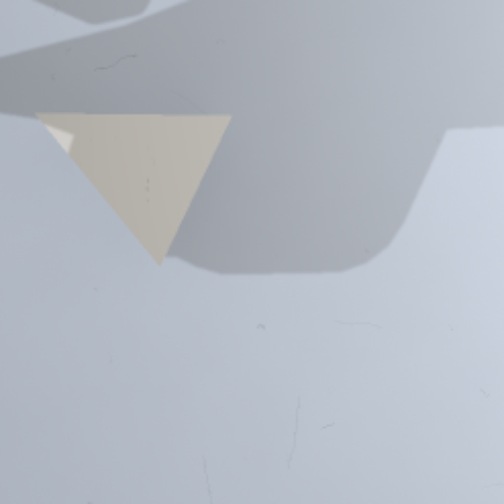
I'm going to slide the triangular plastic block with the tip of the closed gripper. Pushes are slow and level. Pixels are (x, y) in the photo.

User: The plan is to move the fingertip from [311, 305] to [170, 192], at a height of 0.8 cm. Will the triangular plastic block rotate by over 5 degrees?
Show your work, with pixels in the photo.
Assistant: In the photo, it goes mostly left.
The center of mass is at [141, 167].
The push's line passes through the center of mass.
Pushing left, through the center of mass, slides it with almost no turn.
Answer: No
